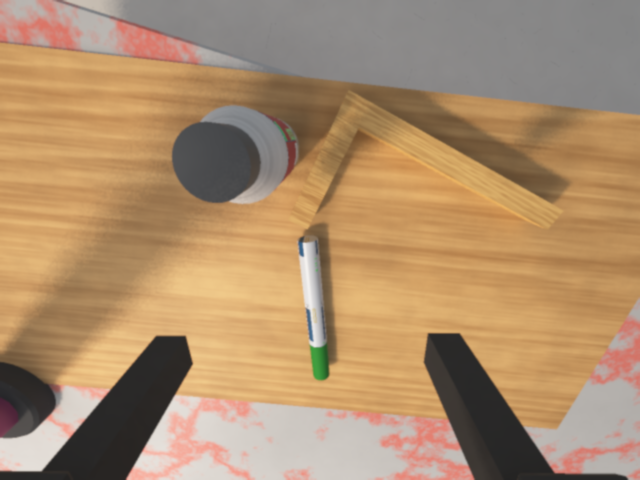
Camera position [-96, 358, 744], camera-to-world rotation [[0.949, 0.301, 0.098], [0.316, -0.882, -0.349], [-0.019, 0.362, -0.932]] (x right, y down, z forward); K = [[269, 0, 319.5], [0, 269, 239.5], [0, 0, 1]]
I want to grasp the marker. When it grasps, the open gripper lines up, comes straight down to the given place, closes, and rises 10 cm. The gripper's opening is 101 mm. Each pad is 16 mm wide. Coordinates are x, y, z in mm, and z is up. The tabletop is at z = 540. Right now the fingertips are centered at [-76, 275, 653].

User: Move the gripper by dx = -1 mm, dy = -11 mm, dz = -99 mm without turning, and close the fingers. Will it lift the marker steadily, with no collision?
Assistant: No

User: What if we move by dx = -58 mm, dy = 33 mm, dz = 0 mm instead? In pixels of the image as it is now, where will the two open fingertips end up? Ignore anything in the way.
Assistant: [49, 241] and [319, 236]

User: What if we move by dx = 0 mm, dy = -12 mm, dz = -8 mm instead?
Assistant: [194, 354] and [407, 352]
